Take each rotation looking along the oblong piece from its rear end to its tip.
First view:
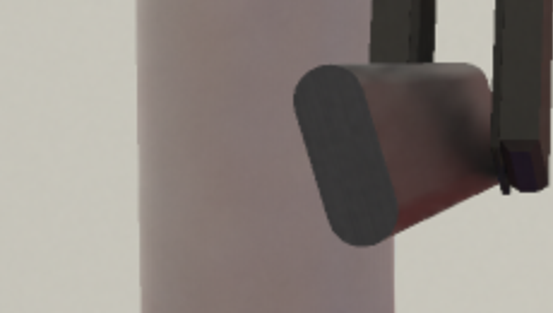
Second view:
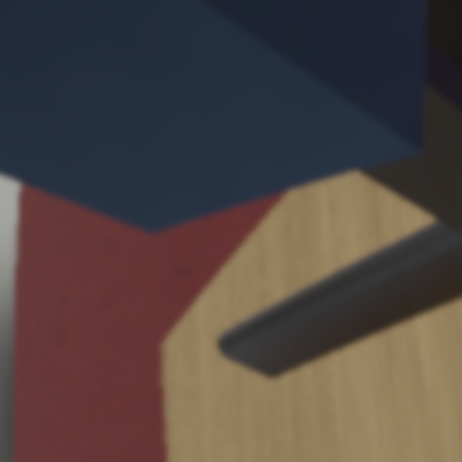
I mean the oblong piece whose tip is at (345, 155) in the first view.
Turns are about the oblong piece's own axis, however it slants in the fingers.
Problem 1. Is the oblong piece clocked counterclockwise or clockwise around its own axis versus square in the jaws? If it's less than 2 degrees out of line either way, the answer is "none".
clockwise
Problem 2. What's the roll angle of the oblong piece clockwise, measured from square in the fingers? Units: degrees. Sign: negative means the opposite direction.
17.0
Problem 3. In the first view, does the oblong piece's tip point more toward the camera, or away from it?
toward
